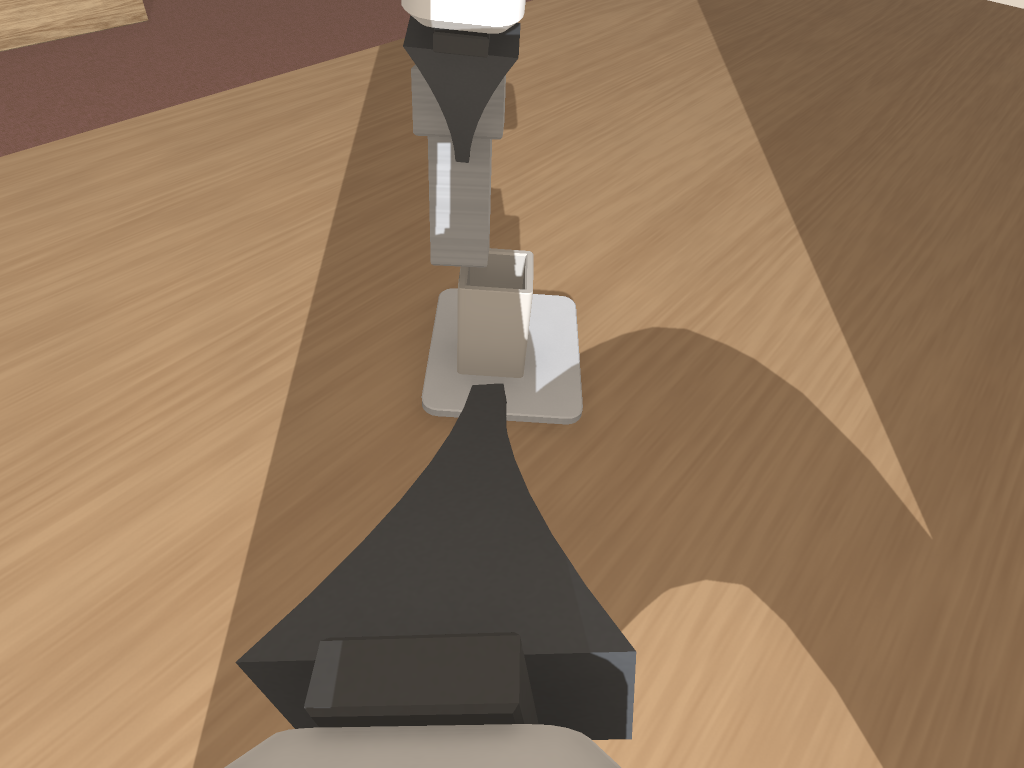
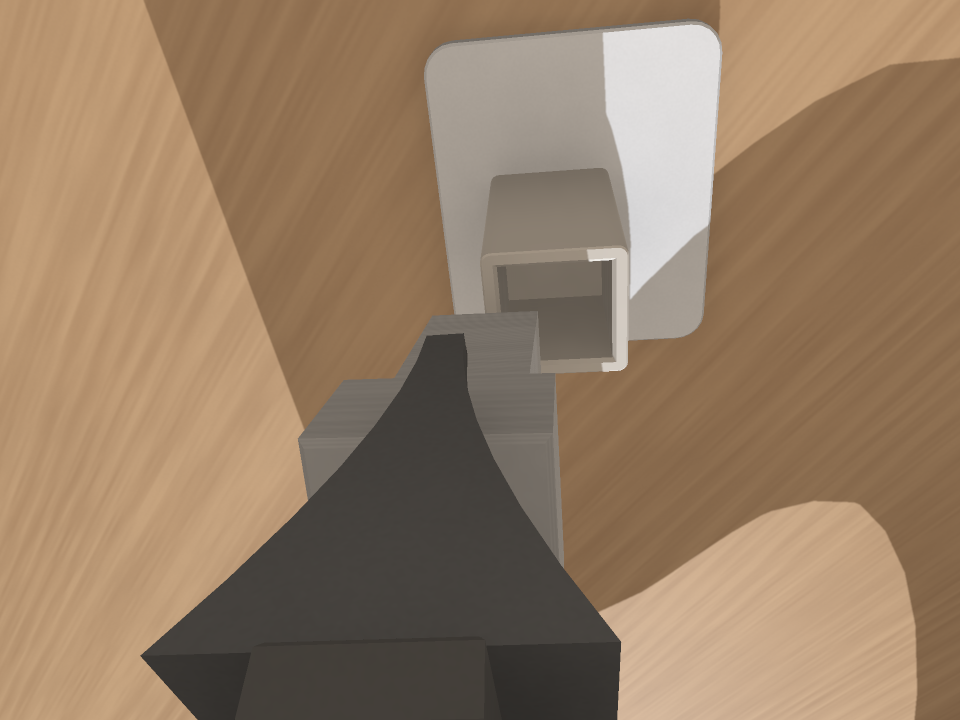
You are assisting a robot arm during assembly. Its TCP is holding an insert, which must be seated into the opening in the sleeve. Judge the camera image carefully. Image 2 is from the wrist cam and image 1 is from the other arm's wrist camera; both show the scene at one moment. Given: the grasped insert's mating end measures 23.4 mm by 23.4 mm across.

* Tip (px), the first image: (461, 257)
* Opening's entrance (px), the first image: (496, 269)
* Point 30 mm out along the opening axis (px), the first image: (500, 209)
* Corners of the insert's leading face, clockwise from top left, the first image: (438, 247), (487, 249), (484, 267), (433, 265)
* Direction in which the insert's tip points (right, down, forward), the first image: [-0.04, 0.85, 0.53]
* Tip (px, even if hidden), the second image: (488, 361)
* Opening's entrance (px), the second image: (556, 315)
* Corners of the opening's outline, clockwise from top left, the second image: (496, 268), (612, 261), (612, 359), (505, 364)
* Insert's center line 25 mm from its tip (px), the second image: (476, 404)
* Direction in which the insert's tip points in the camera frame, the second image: [0.11, -0.31, 0.94]
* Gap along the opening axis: 9.1 mm
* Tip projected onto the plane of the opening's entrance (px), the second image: (490, 340)
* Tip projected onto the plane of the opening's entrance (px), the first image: (460, 274)
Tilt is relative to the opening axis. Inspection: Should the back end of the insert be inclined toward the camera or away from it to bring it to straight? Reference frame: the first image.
The back end should be inclined 14° toward the camera.
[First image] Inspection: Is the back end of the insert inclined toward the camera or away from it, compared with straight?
The back end is inclined 14° away from the camera.
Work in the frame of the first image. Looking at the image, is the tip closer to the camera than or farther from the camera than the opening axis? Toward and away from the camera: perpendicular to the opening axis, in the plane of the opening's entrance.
Closer
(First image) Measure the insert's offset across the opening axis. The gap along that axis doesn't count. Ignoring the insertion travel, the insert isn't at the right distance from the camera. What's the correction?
Move it farther from the camera.
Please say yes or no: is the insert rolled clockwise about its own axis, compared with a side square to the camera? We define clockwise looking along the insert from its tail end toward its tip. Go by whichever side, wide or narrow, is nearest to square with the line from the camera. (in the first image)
Yes
